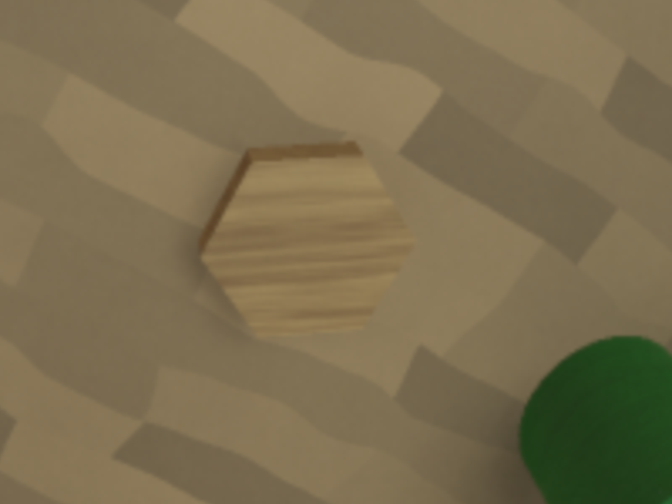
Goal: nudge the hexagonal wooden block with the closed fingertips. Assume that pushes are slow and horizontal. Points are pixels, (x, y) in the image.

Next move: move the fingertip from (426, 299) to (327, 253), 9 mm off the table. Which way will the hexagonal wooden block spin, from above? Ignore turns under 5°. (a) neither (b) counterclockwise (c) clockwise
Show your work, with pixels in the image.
In the image, it goes mostly left.
The center of mass is at (306, 240).
The push's line passes through the center of mass.
Pushing left, through the center of mass, slides it with almost no turn.
Answer: a
